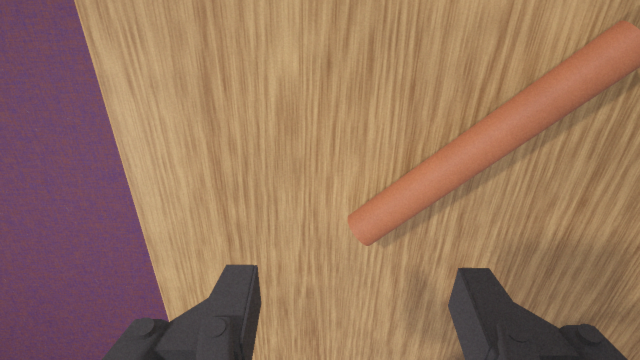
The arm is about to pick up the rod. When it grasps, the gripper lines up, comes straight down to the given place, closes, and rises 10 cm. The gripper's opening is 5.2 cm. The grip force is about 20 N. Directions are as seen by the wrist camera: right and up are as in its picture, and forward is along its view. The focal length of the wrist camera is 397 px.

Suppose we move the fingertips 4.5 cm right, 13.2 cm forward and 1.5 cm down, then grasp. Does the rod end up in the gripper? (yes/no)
no

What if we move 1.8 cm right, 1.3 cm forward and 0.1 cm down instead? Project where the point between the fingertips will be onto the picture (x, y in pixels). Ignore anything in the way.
(410, 277)

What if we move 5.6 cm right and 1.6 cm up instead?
(563, 226)

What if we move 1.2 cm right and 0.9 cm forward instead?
(394, 277)

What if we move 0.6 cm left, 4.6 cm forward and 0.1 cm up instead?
(328, 252)
